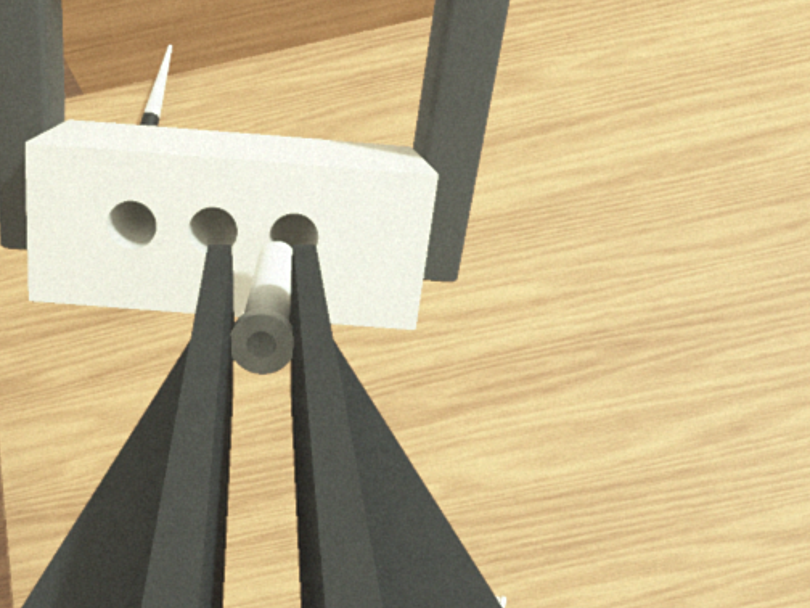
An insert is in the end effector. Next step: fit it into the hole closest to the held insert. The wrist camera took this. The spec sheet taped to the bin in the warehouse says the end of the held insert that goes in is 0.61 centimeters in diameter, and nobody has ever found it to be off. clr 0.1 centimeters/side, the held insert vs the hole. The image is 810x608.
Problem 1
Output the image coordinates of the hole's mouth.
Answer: (293, 237)

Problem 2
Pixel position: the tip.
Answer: (276, 259)

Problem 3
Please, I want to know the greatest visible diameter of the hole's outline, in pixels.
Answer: 50

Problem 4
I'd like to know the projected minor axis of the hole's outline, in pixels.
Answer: 48

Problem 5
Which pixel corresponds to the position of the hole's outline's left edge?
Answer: (268, 238)

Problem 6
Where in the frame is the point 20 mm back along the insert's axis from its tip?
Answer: (268, 307)

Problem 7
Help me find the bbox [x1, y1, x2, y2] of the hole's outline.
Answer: [268, 213, 318, 261]

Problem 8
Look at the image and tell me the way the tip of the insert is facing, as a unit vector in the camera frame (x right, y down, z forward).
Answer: [0.08, -0.38, 0.92]

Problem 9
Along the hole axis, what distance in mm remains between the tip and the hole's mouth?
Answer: Hard to tell when looking along the axis: about 0 to 15 mm. A look from the side would settle it.

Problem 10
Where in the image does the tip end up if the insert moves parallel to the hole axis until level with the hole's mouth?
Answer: (276, 252)

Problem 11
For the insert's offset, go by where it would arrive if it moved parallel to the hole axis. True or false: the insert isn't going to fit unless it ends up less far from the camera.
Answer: True

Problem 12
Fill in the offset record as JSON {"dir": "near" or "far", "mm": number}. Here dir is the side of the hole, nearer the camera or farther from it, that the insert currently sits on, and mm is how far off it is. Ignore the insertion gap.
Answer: {"dir": "far", "mm": 2.4}

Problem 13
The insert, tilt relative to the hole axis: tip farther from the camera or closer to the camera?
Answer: Closer

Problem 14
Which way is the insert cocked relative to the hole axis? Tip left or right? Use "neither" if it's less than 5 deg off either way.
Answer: neither
